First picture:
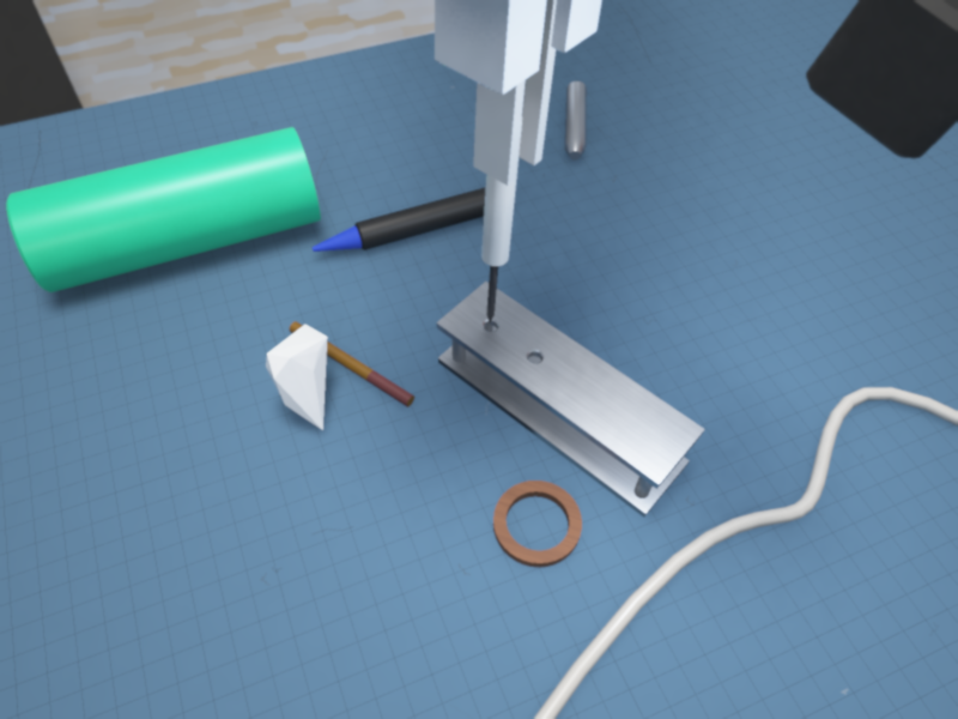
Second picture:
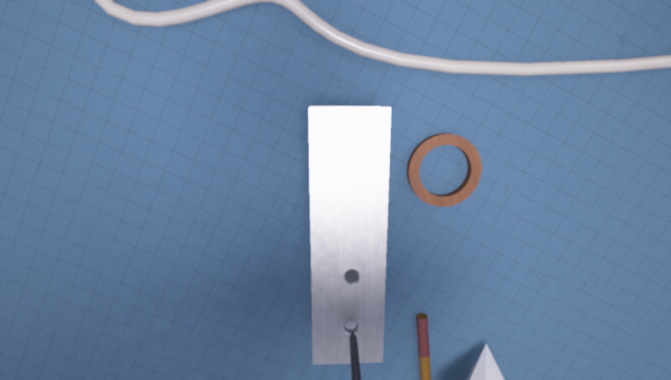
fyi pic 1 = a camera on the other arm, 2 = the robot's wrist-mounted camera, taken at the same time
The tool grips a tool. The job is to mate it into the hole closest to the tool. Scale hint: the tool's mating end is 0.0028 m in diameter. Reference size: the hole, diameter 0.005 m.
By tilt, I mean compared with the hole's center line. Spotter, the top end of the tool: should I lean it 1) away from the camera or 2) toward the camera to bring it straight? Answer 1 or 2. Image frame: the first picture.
2
